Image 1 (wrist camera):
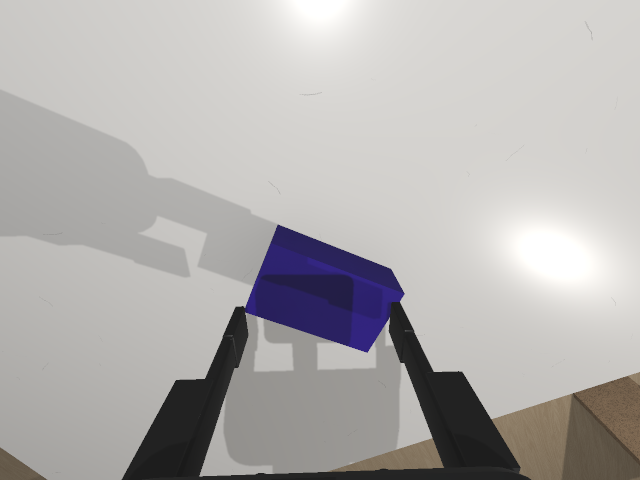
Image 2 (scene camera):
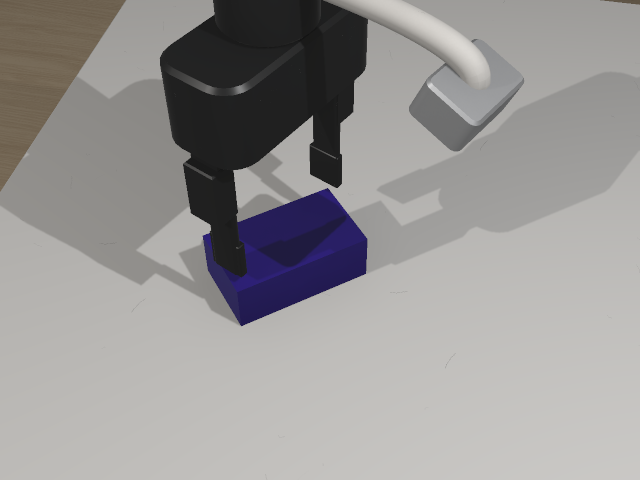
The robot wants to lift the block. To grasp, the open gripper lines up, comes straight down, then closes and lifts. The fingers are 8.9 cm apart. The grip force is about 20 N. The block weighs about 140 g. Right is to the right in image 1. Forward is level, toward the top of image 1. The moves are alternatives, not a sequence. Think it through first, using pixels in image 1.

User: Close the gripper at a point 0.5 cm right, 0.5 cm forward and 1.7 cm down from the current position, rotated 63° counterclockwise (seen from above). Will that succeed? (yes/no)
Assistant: Open fingertips: (298, 344) and (356, 241)
Their height above the table: 2.5 cm
Way in: clear.
The fingers overlap it by 0.9 cm from their tips.
Width at the pads: 5.2 cm
Once gripped, the pads press on it head-on.
Weight: about 140 g
Center of mass: (322, 288), 0.2 cm horizontally from the middle of where it's gripped
The pads can hold that.
Answer: yes

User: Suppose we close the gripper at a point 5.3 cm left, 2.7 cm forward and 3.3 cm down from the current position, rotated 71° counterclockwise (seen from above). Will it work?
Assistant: Open fingertips: (228, 308) and (256, 198)
Their height above the table: 0.8 cm
Way in: clear.
Between the pads: nothing. They close 0.3 cm to the side of it.
Answer: No

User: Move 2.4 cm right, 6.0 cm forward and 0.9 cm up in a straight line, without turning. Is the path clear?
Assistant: Path of the gripper's tip: (318, 319) to (364, 234)
Height above the table: 4.2 cm to 5.1 cm
Nothing is in the way.
Answer: Yes
